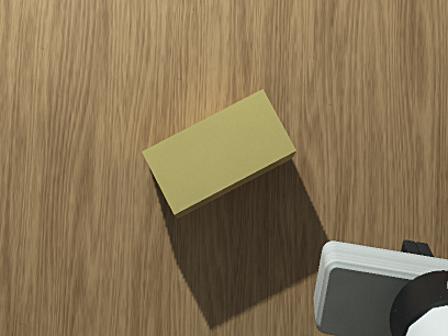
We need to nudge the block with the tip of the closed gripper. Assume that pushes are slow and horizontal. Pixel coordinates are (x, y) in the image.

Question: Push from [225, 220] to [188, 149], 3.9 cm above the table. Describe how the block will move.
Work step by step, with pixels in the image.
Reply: In the image, it goes mostly up.
The center of mass is at [219, 155].
The push's line passes left of the center of mass.
Pushing up, left of the center of mass, turns it clockwise.
Answer: It slides, and turns clockwise by about 40° (seen from above).
